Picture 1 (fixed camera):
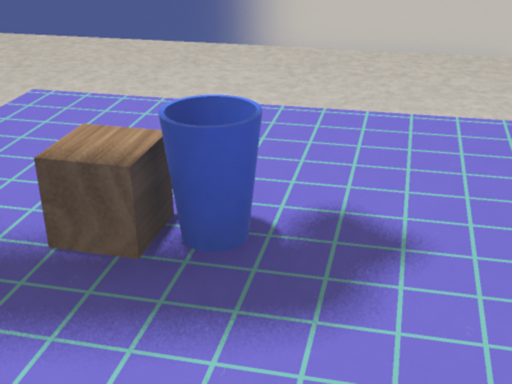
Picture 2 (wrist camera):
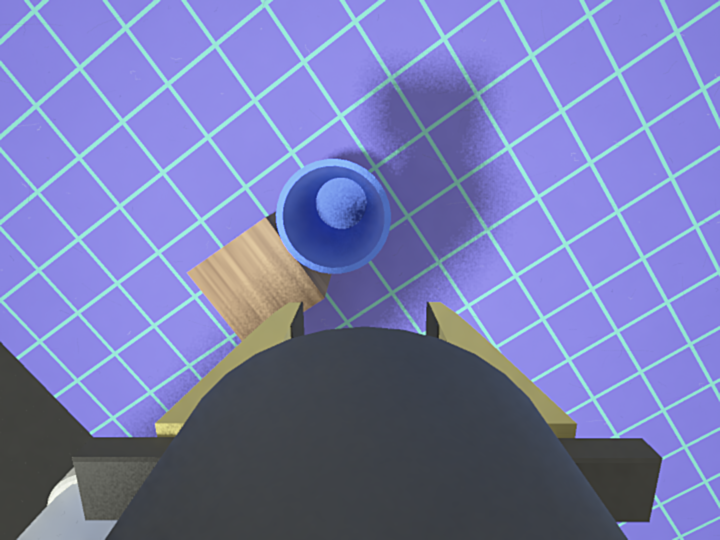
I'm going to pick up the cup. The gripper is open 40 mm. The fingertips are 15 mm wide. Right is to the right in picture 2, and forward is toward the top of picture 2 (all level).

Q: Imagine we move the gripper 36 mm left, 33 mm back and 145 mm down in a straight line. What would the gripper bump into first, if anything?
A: The cube
